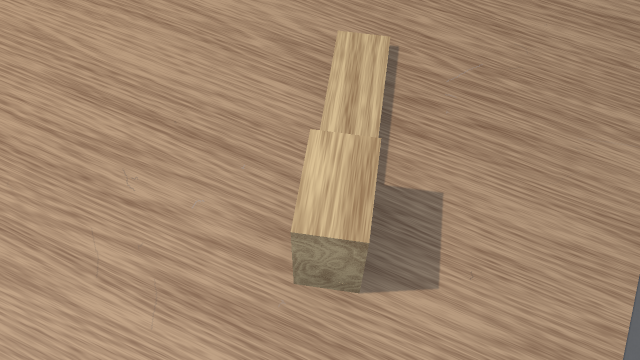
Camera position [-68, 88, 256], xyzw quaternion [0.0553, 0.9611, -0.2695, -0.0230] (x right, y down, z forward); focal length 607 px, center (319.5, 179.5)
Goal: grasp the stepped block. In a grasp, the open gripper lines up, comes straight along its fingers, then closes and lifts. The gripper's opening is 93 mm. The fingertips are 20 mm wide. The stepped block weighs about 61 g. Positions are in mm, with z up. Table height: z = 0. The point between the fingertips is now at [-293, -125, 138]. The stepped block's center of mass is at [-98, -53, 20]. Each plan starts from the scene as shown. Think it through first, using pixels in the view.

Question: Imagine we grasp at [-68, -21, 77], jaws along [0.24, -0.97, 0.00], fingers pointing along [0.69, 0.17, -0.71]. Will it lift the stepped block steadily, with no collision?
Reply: Open fingertips: [237, 83] and [323, 303]
Their height above the table: 77 mm
Way in: clear.
Between the pads: nothing. They close 26 mm to the side of it.
Answer: No.

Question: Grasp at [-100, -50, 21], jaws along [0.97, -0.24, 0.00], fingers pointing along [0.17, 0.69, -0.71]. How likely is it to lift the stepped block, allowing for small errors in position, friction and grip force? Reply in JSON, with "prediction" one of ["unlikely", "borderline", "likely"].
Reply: Open fingertips: [245, 173] and [450, 196]
Their height above the table: 21 mm
Way in: clear.
The fingers overlap it by 19 mm from their tips.
Width at the pads: 29 mm
Once gripped, the pads press on it head-on.
Weight: about 61 g
Center of mass: [341, 181]
The pads can hold that.
Answer: {"prediction": "likely"}

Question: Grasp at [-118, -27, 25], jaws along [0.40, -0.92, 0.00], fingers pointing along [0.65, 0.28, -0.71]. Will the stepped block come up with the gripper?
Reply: Open fingertips: [340, 145] and [463, 313]
Their height above the table: 25 mm
Way in: clear.
The fingers overlap it by 17 mm from their tips.
They meet a corner or a slope.
That's too steep for friction to hold.
Answer: No

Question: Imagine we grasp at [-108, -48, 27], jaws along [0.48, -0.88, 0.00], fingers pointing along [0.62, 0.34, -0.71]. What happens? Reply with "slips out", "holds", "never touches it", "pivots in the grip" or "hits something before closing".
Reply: Open fingertips: [305, 111] and [435, 258]
Their height above the table: 27 mm
Way in: clear.
The fingers overlap it by 18 mm from their tips.
They meet a corner or a slope.
That's too steep for friction to hold.
Answer: slips out

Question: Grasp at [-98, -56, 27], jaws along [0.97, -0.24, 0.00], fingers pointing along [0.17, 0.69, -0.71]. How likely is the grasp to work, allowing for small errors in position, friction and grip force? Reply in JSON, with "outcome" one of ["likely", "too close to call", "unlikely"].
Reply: Open fingertips: [240, 156] and [446, 178]
Their height above the table: 27 mm
Way in: clear.
The fingers overlap it by 12 mm from their tips.
Width at the pads: 29 mm
Once gripped, the pads press on it head-on.
Weight: about 61 g
Center of mass: [341, 181]
The pads can hold that.
Answer: {"outcome": "likely"}
